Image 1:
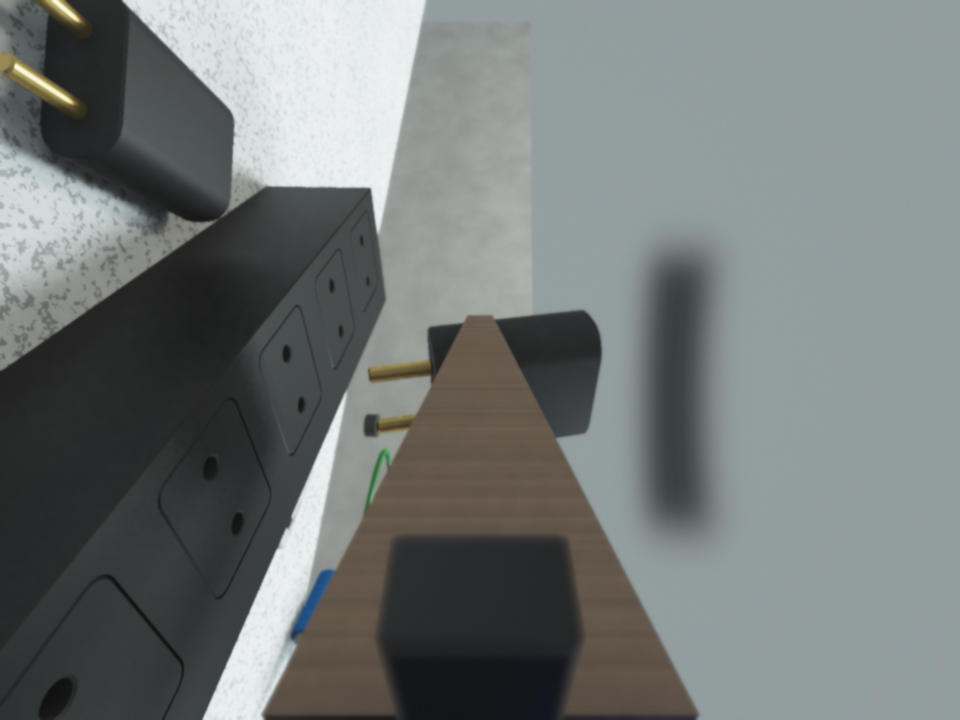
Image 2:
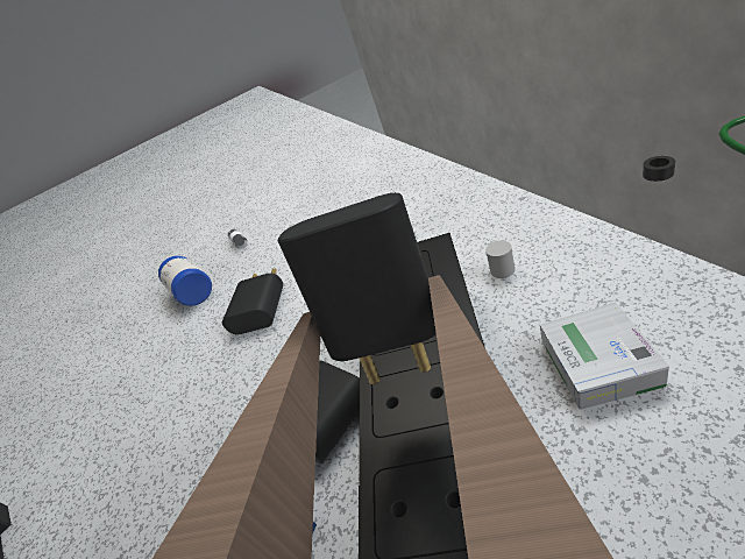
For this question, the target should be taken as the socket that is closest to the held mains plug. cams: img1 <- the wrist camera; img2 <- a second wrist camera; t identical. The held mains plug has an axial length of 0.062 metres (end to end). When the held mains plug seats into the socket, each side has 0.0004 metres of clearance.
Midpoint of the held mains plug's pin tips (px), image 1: (373, 402)
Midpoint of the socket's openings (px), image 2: (413, 397)
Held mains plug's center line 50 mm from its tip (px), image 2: (352, 251)
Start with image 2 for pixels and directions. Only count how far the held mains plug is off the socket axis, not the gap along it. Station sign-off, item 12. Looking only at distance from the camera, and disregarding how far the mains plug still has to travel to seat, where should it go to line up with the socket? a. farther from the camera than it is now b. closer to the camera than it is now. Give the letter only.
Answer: a
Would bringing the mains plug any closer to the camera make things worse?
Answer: Yes
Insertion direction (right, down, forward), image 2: [0.34, 0.73, 0.59]
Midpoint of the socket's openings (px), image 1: (294, 380)
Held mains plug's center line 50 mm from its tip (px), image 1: (543, 379)
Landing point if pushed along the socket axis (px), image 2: (418, 412)
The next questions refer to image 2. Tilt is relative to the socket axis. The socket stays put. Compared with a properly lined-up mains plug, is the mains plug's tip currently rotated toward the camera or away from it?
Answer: The tip is rotated 14° toward the camera.
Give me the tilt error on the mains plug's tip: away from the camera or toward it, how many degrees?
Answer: Toward the camera, 14°
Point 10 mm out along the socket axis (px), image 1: (328, 381)
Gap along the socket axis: 24.9 mm
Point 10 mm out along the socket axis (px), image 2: (407, 383)
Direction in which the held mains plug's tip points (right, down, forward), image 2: [0.33, 0.87, 0.37]
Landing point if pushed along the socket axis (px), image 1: (286, 399)
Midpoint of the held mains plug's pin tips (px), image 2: (400, 375)
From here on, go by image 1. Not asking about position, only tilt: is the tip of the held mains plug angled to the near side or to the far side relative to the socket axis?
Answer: Near side
